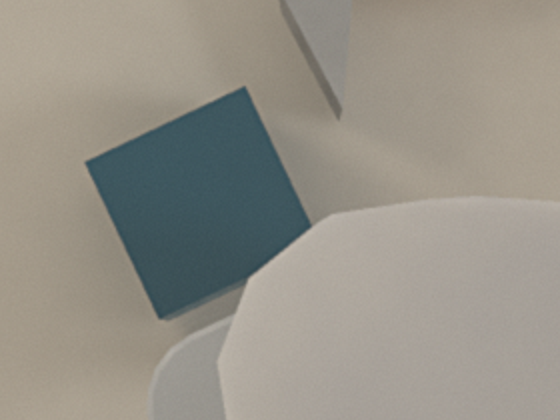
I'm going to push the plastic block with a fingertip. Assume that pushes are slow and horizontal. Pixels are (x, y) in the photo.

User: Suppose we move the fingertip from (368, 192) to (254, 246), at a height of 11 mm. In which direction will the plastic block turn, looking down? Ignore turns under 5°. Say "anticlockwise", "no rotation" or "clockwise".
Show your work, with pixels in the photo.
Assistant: In the photo, it goes mostly left.
The center of mass is at (205, 208). Projected to the push's height, it's at (207, 212).
The push's line passes below the center of mass.
Pushing left, below the center of mass, turns it clockwise.
Answer: clockwise
